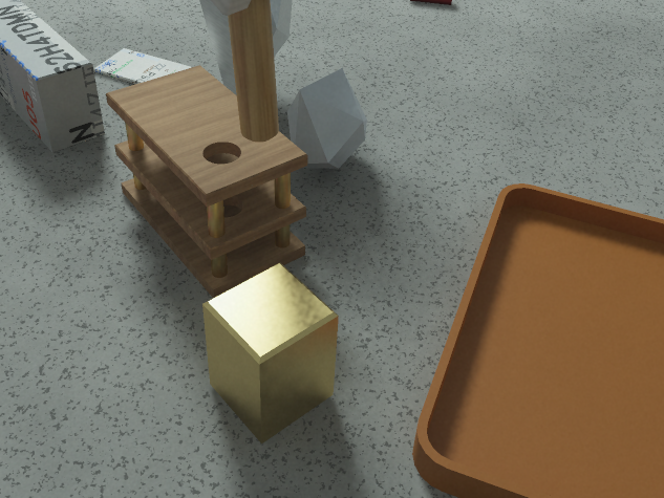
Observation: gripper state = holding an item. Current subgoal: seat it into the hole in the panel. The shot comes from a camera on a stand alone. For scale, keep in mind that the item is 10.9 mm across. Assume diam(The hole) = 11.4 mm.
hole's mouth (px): (222, 152)
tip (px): (260, 133)
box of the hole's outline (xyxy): [202, 141, 241, 164]
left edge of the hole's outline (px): (202, 153)
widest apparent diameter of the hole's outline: 38 px
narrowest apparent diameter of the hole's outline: 22 px
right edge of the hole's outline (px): (241, 152)
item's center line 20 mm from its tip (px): (254, 74)
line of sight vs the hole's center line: 54 degrees
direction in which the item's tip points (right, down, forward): [-0.02, 0.75, 0.67]
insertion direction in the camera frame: [-0.07, 0.78, 0.62]
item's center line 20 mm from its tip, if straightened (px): (258, 72)
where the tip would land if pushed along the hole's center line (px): (261, 166)

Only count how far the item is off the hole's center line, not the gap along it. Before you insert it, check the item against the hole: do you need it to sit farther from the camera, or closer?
Farther

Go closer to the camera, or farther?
Farther.

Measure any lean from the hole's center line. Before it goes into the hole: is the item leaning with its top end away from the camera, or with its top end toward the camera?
toward

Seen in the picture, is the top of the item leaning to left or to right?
left

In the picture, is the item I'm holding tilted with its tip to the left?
No

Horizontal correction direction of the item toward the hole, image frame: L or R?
L
